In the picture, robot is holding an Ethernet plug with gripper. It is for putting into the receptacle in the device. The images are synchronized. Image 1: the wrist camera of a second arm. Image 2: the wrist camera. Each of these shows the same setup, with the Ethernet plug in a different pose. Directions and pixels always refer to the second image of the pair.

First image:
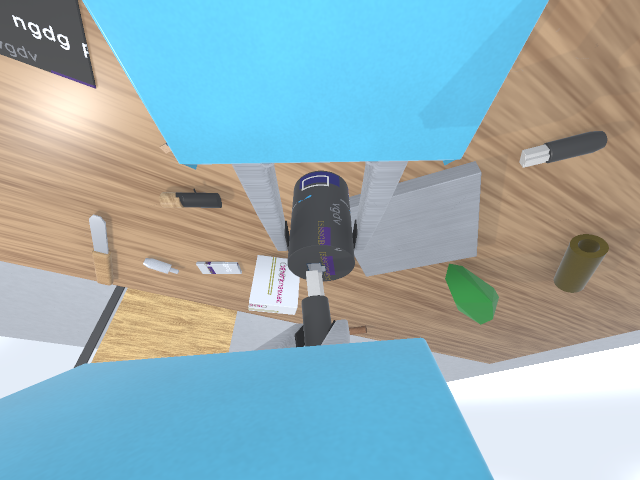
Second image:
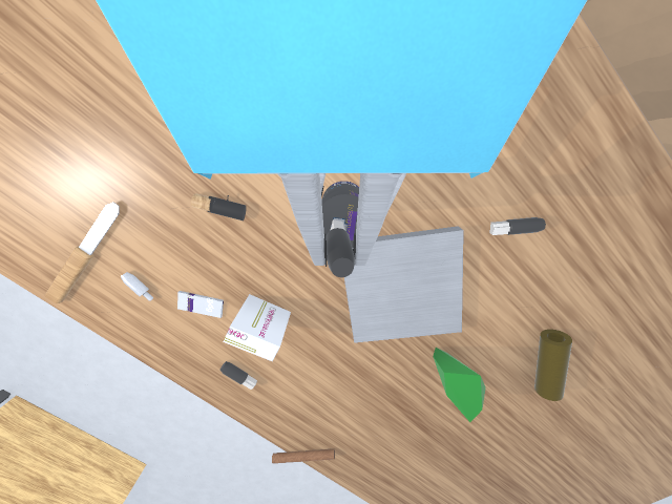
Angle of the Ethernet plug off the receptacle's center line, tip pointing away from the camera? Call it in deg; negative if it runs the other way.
-8
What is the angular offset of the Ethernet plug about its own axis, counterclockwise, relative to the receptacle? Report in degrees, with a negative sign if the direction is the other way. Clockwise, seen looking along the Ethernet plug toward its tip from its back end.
-7
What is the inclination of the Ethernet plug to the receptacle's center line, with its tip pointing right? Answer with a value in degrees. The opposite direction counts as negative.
-5
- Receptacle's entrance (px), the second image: (338, 227)
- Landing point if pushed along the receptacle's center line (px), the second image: (335, 226)
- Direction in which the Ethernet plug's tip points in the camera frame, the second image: [-0.07, -0.50, 0.86]

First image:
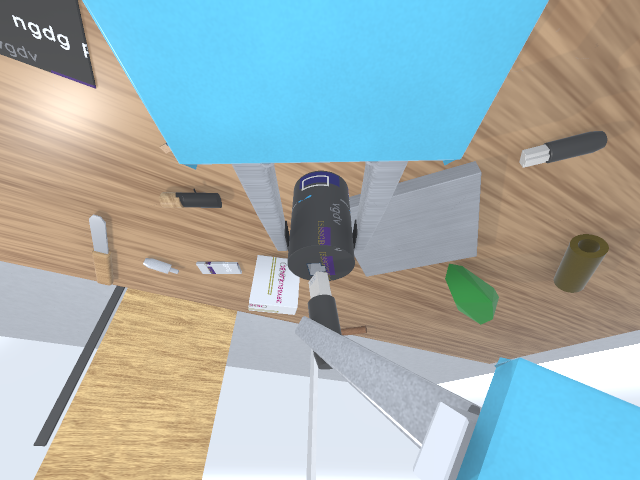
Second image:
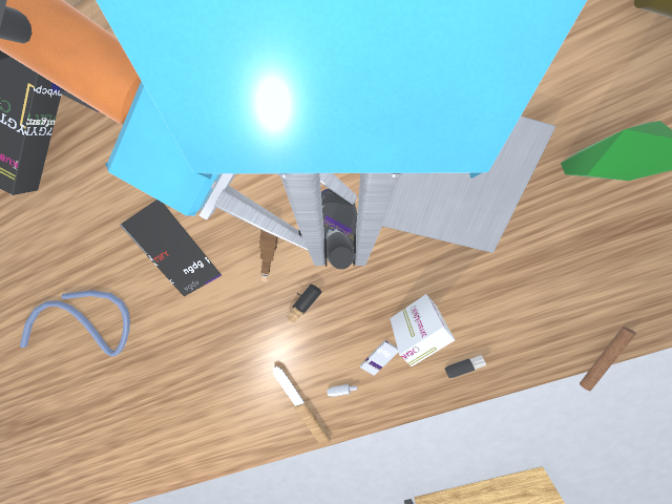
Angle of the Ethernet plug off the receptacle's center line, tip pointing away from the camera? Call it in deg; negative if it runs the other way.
+7
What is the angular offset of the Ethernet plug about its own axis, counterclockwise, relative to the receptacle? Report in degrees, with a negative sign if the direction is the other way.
-32
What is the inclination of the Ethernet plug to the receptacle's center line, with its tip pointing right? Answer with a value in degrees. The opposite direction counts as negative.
-3
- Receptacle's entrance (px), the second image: (334, 237)
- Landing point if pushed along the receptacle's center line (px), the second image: (336, 236)
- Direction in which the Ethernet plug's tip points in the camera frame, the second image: [-0.05, -0.25, 0.97]

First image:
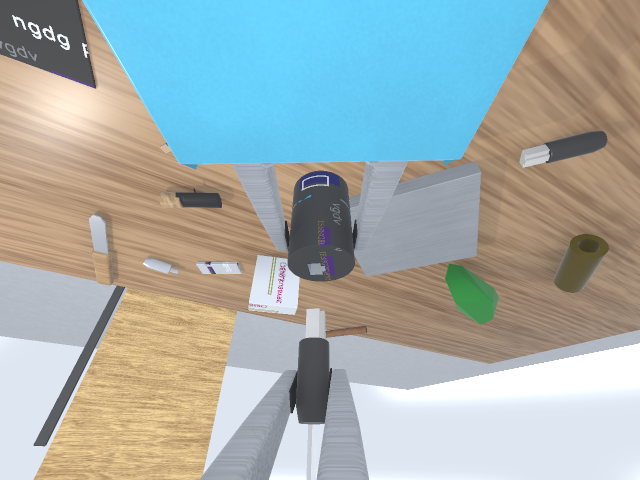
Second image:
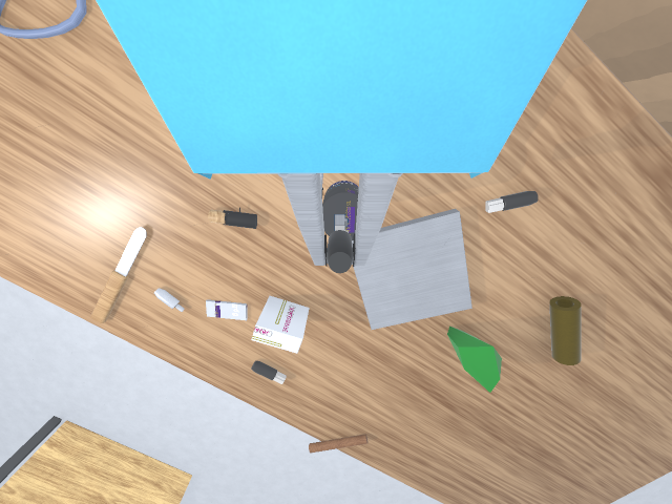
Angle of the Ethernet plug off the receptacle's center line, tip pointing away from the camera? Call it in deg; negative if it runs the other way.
0
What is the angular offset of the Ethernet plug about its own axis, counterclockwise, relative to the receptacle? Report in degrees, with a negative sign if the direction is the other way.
0
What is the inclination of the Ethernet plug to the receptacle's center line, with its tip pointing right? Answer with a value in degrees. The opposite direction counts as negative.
0
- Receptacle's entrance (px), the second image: (339, 222)
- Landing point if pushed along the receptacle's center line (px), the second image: (339, 222)
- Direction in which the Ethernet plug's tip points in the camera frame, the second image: [0.01, -0.37, 0.93]

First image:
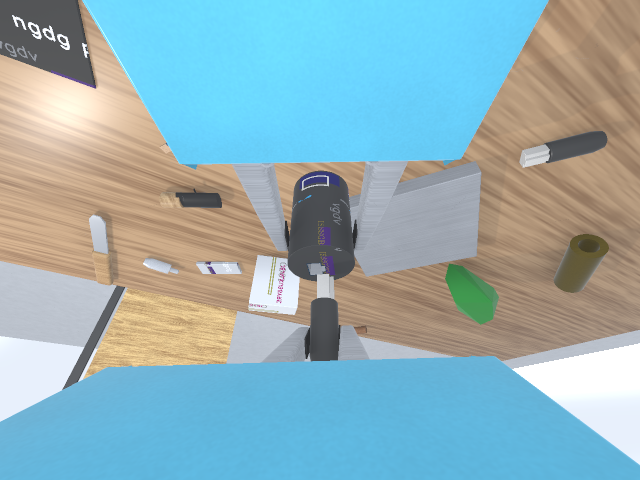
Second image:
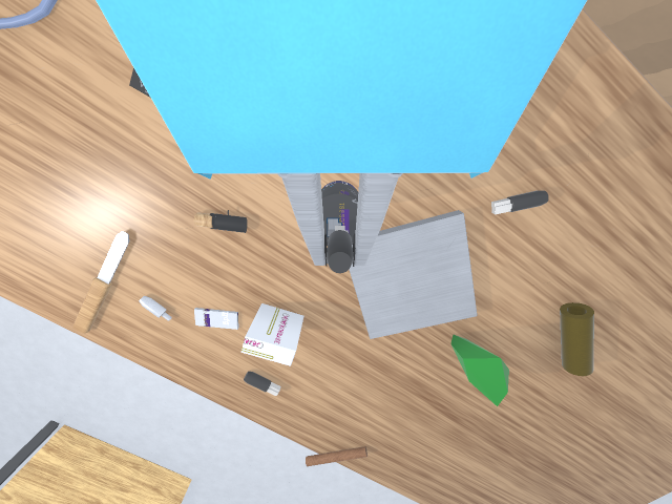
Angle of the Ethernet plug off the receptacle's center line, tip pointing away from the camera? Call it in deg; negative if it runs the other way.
0
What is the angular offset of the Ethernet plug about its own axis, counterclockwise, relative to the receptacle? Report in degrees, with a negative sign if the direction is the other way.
0
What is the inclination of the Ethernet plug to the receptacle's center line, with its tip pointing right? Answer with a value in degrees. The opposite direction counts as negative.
0
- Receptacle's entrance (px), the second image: (332, 227)
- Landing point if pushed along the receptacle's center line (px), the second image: (339, 231)
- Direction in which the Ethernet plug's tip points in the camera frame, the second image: [0.01, -0.37, 0.93]

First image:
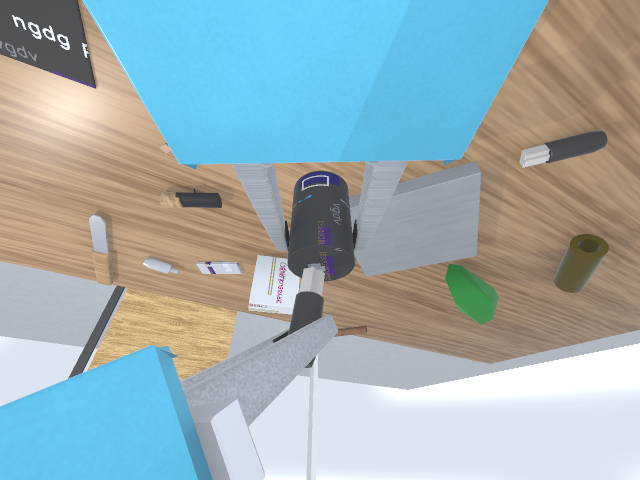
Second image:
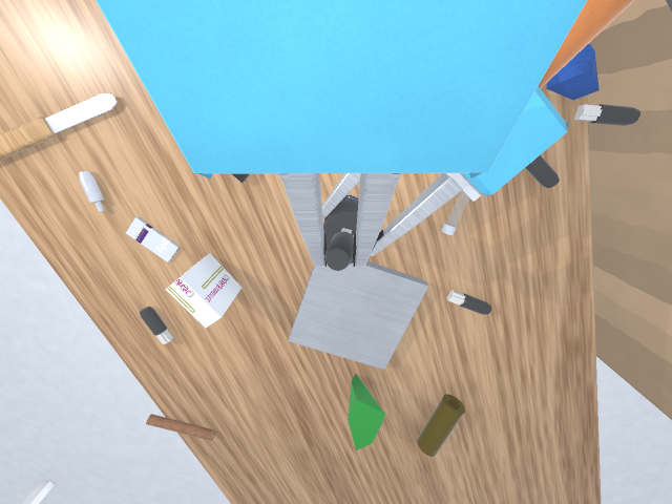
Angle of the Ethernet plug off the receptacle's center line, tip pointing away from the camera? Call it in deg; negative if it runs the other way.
+5
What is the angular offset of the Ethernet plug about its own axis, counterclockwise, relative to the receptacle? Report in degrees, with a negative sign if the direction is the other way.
+23
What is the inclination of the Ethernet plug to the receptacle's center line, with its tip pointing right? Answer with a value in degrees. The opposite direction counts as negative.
+6
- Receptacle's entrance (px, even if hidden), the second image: (341, 239)
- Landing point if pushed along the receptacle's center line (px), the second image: (345, 234)
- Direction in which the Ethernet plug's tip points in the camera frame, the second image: [0.12, -0.29, 0.95]
